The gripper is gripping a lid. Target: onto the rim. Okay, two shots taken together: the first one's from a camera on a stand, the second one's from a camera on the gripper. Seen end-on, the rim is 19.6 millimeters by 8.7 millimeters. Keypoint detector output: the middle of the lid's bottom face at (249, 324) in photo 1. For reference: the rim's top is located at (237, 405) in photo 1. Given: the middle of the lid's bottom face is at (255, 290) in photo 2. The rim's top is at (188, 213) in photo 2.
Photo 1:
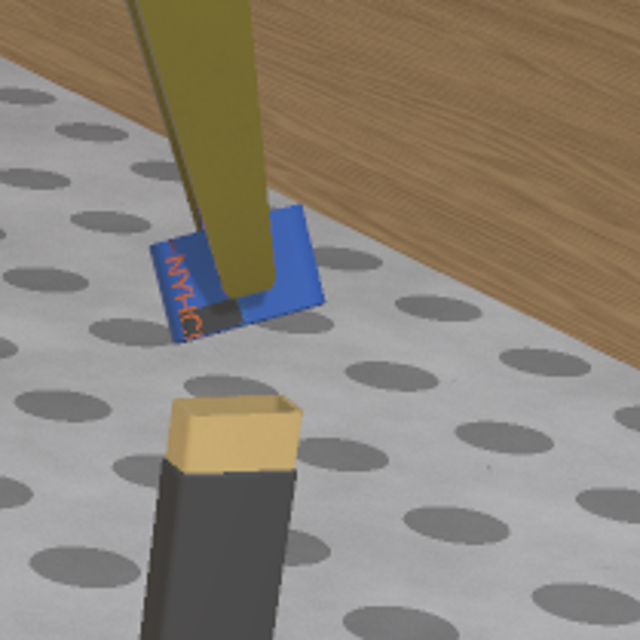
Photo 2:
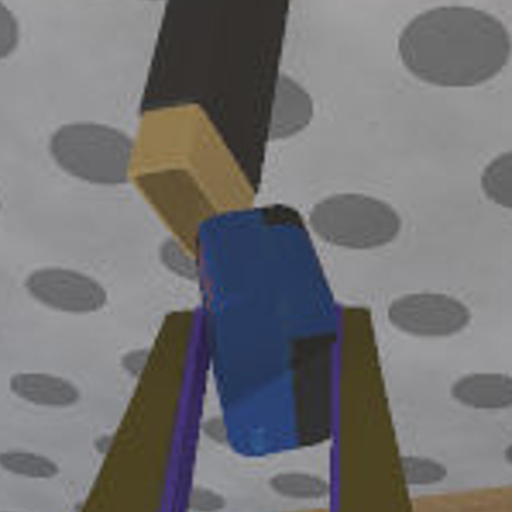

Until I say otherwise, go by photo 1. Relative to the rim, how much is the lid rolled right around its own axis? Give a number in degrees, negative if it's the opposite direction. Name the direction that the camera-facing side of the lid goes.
-19
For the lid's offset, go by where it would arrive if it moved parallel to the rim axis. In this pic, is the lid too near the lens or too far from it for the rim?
Too far
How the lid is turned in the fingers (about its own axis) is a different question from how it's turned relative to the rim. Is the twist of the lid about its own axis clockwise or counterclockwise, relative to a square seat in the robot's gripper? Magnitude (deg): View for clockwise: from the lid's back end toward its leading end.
0°
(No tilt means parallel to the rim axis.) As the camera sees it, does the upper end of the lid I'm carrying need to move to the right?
Yes
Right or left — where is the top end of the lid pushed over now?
It is pushed over to the left.
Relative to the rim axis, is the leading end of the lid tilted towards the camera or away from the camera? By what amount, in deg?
Towards, 17°
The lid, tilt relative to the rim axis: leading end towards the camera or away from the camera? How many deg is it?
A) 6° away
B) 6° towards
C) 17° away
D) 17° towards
D
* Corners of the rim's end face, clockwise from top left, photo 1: (169, 398), (282, 394), (305, 412), (191, 416)
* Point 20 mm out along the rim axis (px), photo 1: (254, 281)
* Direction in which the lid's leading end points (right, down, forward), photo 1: [0.26, 0.96, 0.12]
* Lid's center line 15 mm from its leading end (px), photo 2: (278, 367)
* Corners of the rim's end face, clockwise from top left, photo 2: (123, 171), (186, 160), (248, 252), (190, 259)
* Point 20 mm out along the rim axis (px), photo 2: (160, 347)
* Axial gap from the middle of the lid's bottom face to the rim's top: 1.02 cm
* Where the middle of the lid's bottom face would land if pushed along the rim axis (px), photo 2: (265, 224)
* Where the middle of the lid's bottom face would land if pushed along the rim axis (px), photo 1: (240, 386)
